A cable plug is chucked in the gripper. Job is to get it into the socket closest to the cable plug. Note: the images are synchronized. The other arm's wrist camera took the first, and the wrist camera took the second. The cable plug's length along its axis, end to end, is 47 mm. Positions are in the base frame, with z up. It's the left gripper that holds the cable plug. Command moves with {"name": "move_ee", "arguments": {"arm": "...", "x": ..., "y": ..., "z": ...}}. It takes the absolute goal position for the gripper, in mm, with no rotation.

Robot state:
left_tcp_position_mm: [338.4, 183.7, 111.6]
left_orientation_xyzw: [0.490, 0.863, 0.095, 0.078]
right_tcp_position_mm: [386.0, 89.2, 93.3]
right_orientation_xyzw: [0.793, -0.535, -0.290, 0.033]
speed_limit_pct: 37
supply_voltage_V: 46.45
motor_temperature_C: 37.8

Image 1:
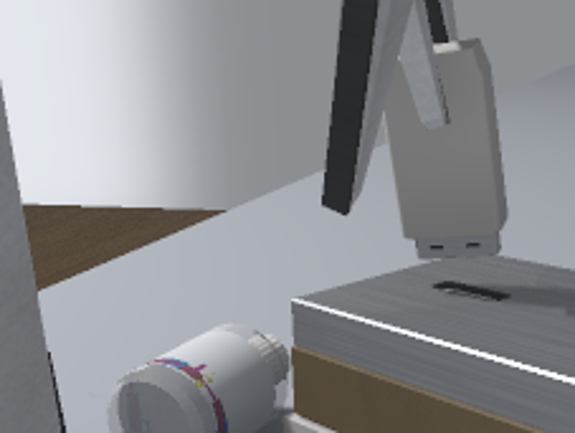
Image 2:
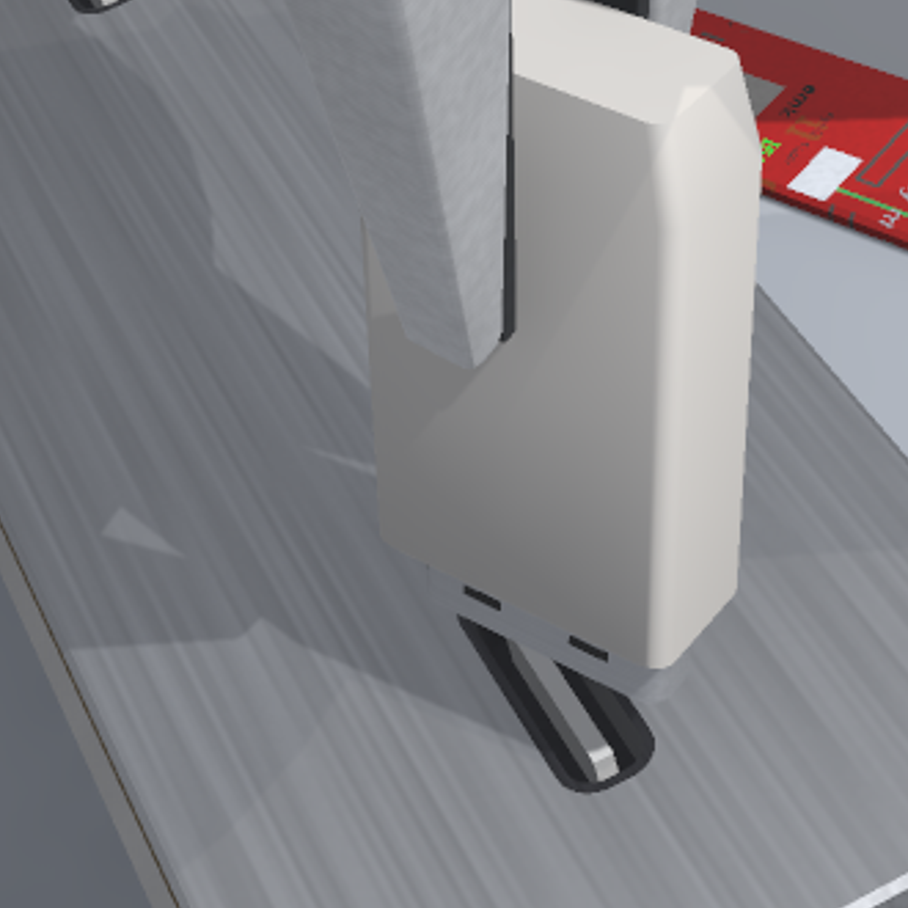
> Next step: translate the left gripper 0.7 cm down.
{"name": "move_ee", "arguments": {"arm": "left", "x": 338.4, "y": 183.7, "z": 104.6}}
